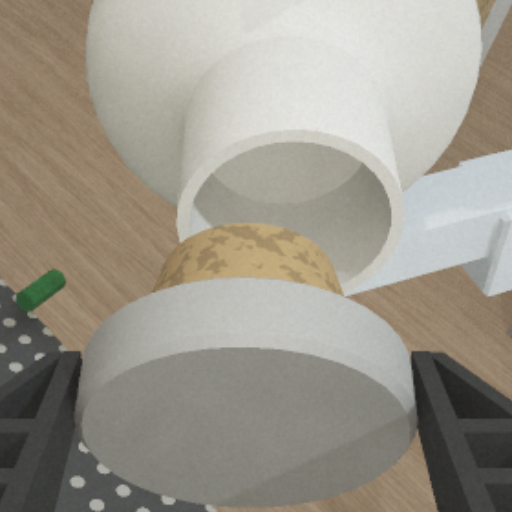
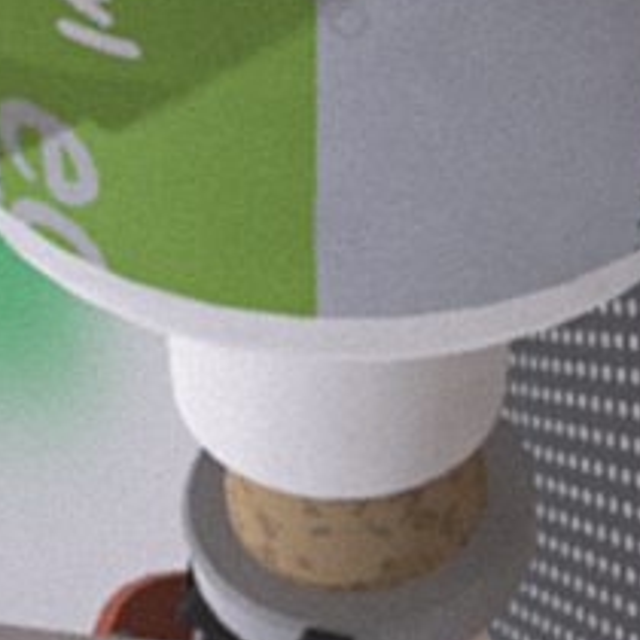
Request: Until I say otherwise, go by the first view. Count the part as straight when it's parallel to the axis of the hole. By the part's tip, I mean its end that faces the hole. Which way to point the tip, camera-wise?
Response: Away from the camera.
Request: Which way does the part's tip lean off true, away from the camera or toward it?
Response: Toward
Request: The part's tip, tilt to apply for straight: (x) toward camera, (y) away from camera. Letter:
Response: y
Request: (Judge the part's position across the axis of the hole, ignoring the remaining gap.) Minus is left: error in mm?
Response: -6.1 mm
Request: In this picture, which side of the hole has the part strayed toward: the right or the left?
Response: It has strayed toward the left.
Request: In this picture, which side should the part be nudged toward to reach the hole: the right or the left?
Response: It should be nudged toward the right.
